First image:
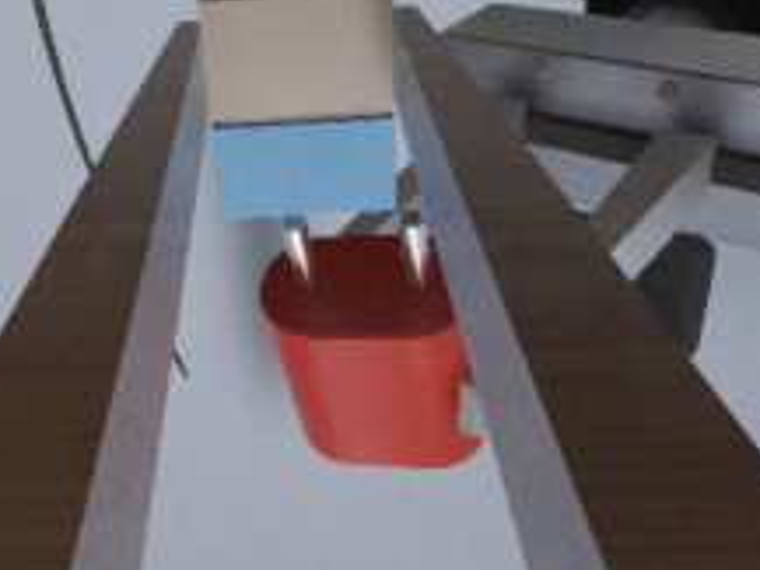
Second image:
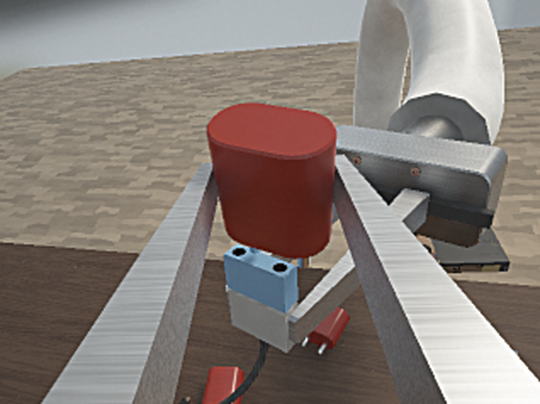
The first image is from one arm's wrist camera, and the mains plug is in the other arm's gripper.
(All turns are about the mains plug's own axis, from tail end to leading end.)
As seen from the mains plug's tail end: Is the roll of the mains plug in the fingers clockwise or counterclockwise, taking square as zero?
Clockwise
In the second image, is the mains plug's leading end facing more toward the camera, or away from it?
Away
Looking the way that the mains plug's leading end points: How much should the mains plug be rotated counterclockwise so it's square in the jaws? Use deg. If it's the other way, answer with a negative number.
+25
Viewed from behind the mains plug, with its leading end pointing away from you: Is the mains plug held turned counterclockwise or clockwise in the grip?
Clockwise
